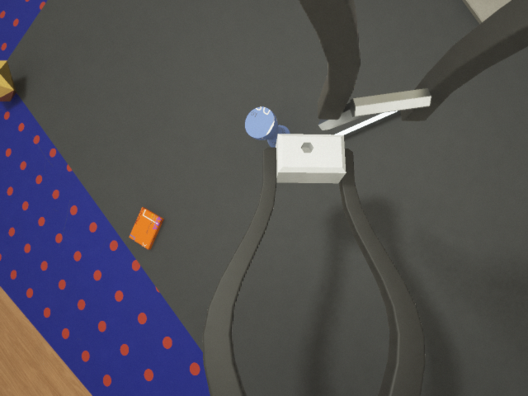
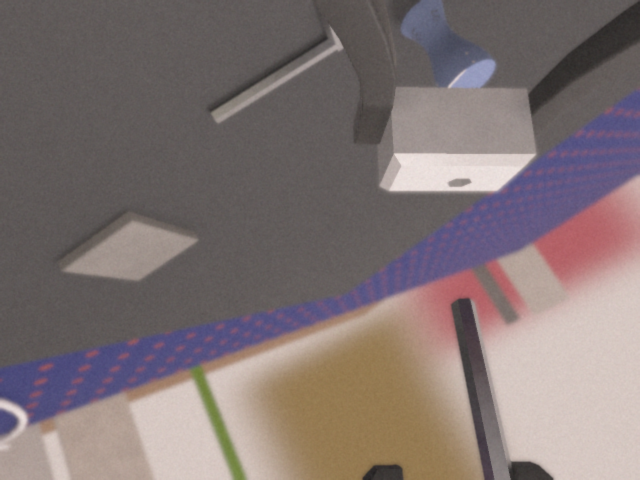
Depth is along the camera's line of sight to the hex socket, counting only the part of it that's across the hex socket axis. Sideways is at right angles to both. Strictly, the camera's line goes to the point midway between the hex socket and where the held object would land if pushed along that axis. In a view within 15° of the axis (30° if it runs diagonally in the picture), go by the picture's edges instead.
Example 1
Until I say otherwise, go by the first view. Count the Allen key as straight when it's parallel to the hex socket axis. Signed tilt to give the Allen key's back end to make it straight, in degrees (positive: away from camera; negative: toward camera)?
+18.6°

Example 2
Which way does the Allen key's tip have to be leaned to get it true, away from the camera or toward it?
Toward

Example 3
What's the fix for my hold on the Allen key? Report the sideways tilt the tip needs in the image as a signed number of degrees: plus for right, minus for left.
8.2°

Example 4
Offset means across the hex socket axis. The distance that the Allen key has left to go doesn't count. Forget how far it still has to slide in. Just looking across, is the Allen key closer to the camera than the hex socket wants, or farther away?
closer

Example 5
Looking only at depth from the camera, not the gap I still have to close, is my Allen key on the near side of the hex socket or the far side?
It's on the near side.

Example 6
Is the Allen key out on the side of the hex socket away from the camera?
No

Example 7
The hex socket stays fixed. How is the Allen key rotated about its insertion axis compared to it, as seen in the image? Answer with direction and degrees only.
counterclockwise 9.0 degrees

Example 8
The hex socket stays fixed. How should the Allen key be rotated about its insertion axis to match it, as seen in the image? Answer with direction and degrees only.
clockwise 9.0 degrees

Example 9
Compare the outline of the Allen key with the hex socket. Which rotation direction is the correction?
Clockwise

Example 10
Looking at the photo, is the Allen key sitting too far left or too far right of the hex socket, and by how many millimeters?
Too far right, 3.1 mm

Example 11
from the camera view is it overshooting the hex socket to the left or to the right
to the right
